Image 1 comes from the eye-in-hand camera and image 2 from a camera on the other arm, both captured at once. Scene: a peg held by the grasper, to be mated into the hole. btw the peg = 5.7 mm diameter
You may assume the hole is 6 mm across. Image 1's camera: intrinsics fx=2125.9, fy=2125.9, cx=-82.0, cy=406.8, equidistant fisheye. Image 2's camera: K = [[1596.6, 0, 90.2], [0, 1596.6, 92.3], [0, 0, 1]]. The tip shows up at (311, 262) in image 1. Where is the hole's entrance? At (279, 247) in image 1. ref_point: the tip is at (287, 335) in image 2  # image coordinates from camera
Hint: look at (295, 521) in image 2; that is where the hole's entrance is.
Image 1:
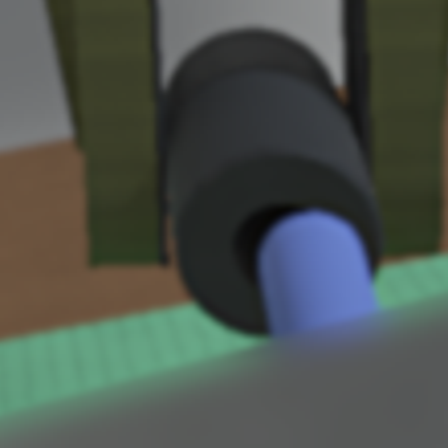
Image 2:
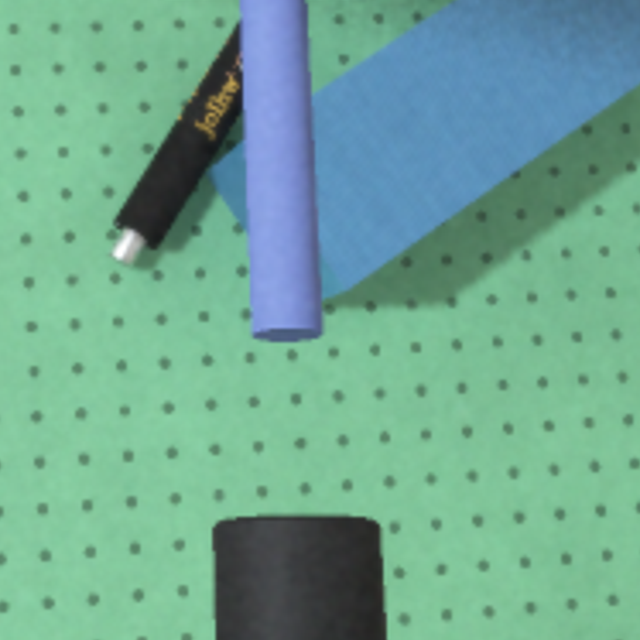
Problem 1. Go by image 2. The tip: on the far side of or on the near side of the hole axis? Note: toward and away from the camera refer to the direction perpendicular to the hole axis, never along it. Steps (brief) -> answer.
Image 2: tip at (287, 335), hole at (295, 521)
Image 1: tip at (311, 262), hole at (279, 247)
Let g be the gap along the axis, d the offset away from image 2's camera, and s the offset to the right in image 2
s ≈ 0.0 mm
In image 2 it looks 14.4 mm out along the axis: 1.0 g - 0.09 d = 14.4
In image 1 it looks 1.1 mm out along the axis: 0.4 g + 0.87 d - 0.28 s = 1.1
Solving: g = 13.9 mm, d = -5.1 mm
Answer: Near side
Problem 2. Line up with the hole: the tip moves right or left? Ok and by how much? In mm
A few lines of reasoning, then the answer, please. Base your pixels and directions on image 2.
Tip at (287, 335), hole at (295, 521)
Gap along the axis ≈ 14.1 mm
Pushed straight in, it lands at (295, 515)
Its miss has a component of 0.1 px left
Scale that way ≈ 12.82 px/mm
Offset = 0.1 / 12.82 = 0.0 mm
Answer: 0.0 mm
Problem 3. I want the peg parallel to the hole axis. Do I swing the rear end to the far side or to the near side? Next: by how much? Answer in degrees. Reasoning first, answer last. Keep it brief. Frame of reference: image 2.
Tip at (287, 335)
20 mm back along its center line: (277, 100)
If it were straight, that would be at (277, 100)
The difference has a component of 0.0 px to the near side
At about 3.98 px/mm, that's 0.0 / 3.98 = 0.0 mm
Its rear end leans asin(0.0 / 20) = 0° that way
Answer: 0°
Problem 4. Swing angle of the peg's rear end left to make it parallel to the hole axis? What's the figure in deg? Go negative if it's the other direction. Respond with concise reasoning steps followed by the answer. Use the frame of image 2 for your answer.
Tip at (287, 335)
20 mm back along its center line: (277, 100)
If it were straight, that would be at (277, 100)
The difference has a component of 0.0 px right
At about 11.93 px/mm, that's 0.0 / 11.93 = 0.0 mm
Its rear end leans asin(0.0 / 20) = 0° that way
Answer: 0
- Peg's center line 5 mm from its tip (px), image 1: (320, 299)
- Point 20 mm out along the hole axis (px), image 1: (309, 392)
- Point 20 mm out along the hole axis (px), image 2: (285, 277)
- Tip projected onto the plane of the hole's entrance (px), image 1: (289, 171)
